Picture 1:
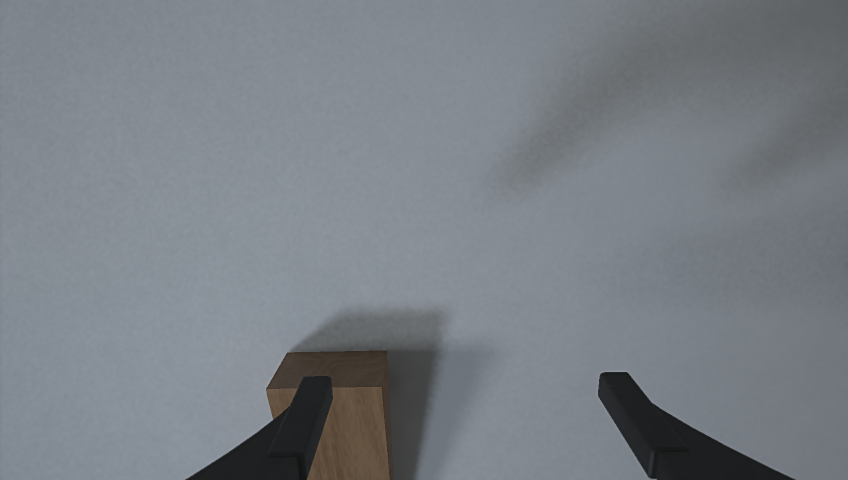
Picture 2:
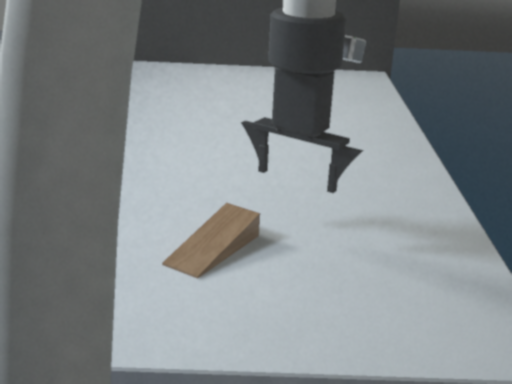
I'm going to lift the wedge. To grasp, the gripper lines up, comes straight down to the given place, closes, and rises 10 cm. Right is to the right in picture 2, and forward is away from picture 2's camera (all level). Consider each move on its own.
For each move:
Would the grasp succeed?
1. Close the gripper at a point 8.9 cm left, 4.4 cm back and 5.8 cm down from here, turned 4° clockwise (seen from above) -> Yes.
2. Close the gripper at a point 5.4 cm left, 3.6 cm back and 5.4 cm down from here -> No.
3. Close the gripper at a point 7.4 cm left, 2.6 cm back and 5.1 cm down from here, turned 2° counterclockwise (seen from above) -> Yes.
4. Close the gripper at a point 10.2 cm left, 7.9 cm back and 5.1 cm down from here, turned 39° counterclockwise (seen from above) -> No.
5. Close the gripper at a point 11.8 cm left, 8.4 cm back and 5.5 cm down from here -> No.
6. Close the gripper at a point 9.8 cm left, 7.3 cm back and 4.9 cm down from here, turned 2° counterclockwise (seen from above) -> No.
